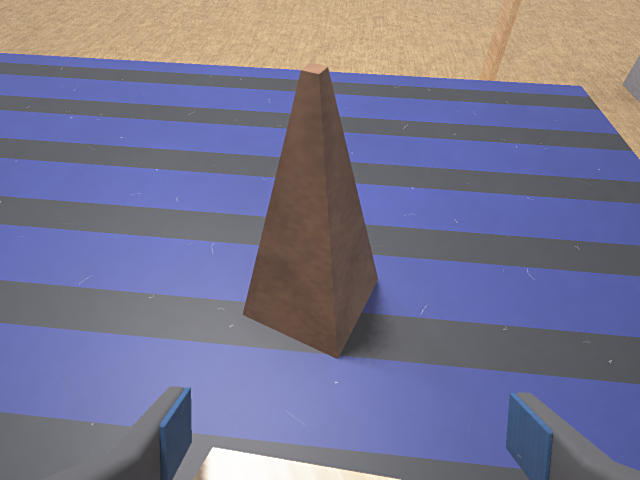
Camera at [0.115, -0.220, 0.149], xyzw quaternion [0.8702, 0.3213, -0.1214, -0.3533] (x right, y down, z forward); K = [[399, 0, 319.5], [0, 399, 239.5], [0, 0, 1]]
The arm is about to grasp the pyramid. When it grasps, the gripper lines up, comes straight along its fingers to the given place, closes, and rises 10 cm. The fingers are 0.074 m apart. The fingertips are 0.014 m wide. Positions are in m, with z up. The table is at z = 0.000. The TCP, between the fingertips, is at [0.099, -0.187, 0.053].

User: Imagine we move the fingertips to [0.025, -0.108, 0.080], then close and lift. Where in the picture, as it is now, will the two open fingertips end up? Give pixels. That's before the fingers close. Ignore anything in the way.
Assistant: [227, 89] and [424, 93]

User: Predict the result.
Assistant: A finger catches its edge, and pushes it aside.
